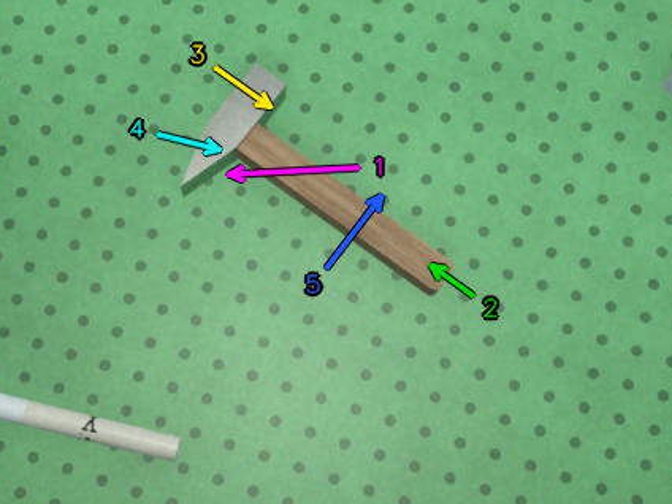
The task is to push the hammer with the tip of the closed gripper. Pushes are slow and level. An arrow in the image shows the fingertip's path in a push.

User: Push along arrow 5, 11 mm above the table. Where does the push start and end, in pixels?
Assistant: From (327, 267) to (381, 196)

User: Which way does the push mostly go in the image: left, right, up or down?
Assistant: up

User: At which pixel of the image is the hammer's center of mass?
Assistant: (246, 133)

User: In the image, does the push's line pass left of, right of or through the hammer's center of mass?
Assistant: Right of it

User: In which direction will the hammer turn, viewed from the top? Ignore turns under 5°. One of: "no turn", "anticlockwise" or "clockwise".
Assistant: anticlockwise
